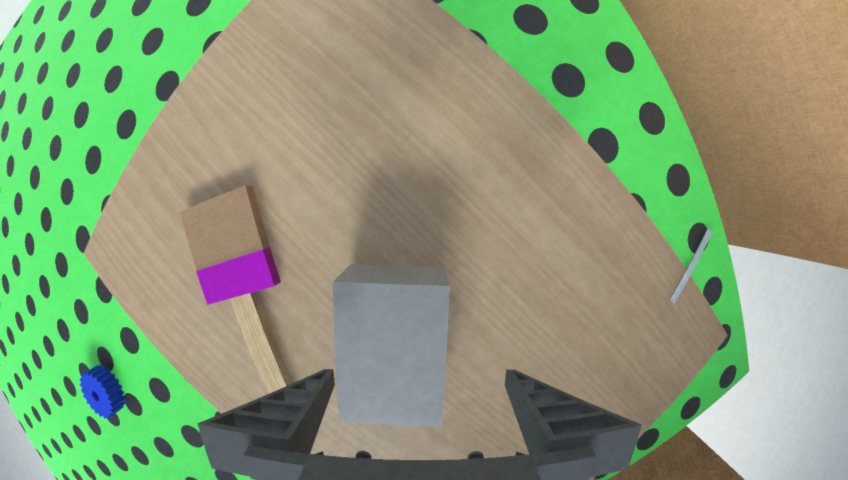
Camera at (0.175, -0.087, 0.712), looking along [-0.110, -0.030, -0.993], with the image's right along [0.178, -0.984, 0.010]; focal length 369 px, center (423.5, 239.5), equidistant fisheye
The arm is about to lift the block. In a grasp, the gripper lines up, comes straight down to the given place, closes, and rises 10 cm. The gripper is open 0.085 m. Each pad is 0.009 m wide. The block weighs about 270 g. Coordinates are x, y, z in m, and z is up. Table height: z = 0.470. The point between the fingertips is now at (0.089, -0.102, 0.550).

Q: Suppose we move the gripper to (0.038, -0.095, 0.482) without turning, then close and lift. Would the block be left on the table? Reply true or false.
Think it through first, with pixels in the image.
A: Open fingertips: (338, 392) and (457, 395)
Their height above the table: 0.012 m
Way in: clear.
The fingers overlap it by 0.042 m from their tips.
Width at the pads: 0.061 m
Once gripped, the pads press on it head-on.
Weight: about 270 g
Center of mass: (393, 342), 0.044 m horizontally from the middle of where it's gripped
The pads can hold that.
Answer: false

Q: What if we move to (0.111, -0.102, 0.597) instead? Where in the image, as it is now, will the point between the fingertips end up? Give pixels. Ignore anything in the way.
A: (430, 390)

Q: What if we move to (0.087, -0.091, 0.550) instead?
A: (397, 380)
